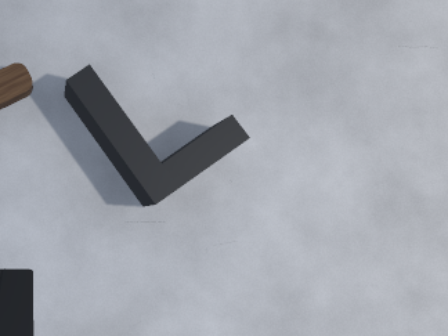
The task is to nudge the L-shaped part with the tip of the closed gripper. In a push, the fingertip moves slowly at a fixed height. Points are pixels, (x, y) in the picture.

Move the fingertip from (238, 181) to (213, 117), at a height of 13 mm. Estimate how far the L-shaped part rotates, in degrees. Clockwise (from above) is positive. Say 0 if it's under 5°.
-30
